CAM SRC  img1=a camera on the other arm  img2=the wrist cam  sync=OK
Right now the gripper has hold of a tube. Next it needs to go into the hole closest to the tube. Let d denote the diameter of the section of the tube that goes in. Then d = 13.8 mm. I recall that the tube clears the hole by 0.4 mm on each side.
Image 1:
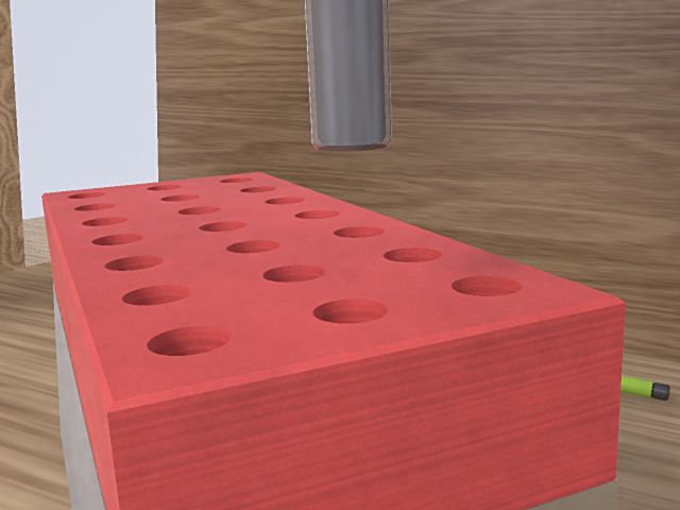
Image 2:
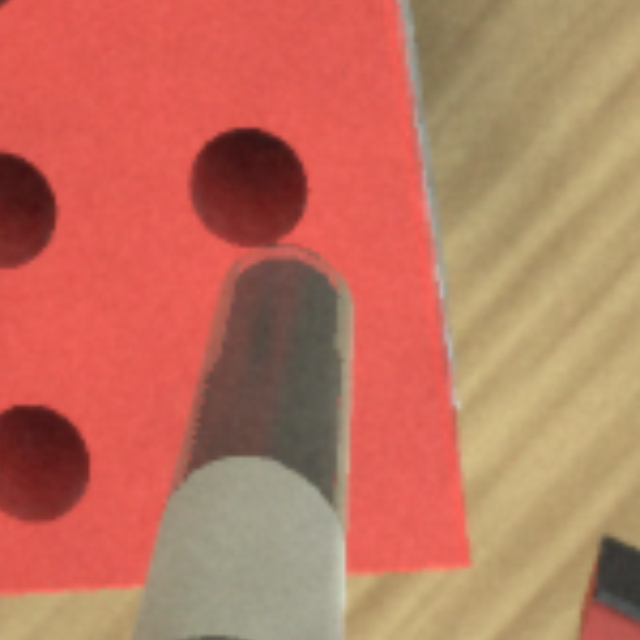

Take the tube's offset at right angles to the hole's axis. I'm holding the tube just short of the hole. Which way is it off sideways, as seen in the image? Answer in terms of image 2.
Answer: Right.
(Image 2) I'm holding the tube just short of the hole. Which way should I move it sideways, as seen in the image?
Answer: Left.
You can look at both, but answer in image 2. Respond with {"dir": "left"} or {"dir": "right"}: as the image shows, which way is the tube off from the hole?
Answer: {"dir": "right"}
